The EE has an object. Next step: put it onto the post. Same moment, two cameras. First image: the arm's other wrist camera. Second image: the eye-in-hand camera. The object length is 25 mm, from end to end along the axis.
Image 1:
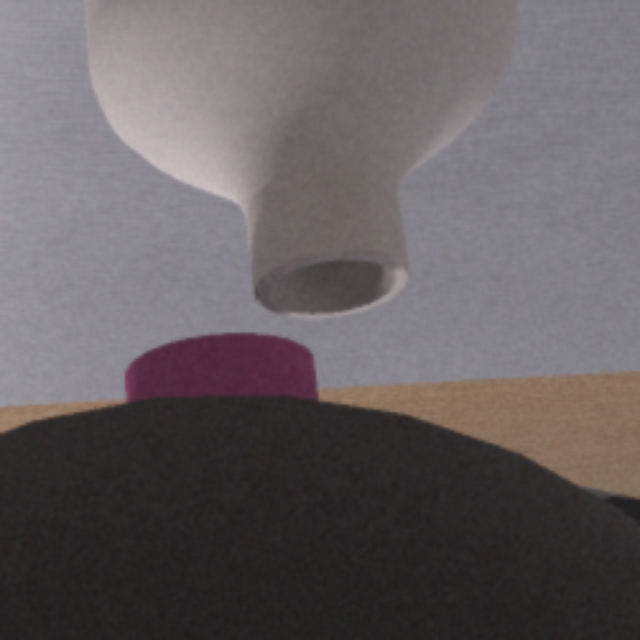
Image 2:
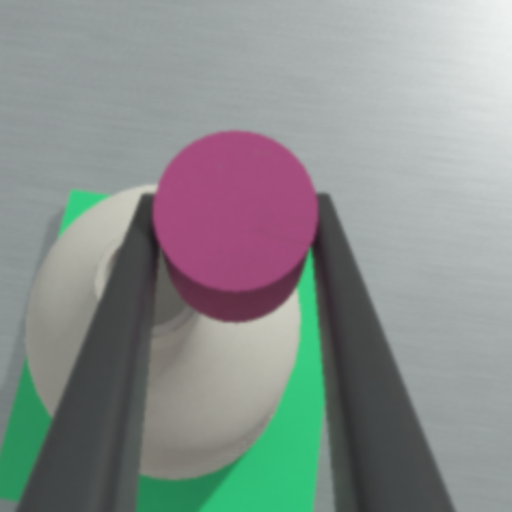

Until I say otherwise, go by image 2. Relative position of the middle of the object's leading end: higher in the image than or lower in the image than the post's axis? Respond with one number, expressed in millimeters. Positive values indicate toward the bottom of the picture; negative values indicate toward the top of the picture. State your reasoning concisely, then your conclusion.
Leading end at (235,249), post at (149,278)
Gap along the axis ≈ 8.4 mm
Pushed straight on, it lands at (235,261)
Its miss has a component of 17.4 px toward the top of the picture
Scale that way ≈ 5.41 px/mm
Offset = 17.4 / 5.41 = 3.2 mm
Answer: -3.2
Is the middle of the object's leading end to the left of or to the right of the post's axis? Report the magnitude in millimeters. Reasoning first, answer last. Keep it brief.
Leading end at (235,249), post at (149,278)
Gap along the axis ≈ 8.4 mm
Pushed straight on, it lands at (235,261)
Its miss has a component of 85.6 px right
Scale that way ≈ 5.34 px/mm
Offset = 85.6 / 5.34 = 16.0 mm
Answer: 16.0 mm right
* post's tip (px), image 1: (332,288)
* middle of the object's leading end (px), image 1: (219,368)
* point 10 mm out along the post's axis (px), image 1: (341,358)
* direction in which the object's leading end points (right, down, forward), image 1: [-0.10, -0.95, 0.29]
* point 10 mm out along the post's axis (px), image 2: (144,265)
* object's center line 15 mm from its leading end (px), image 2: (235,226)
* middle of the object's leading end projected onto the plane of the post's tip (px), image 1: (214,310)
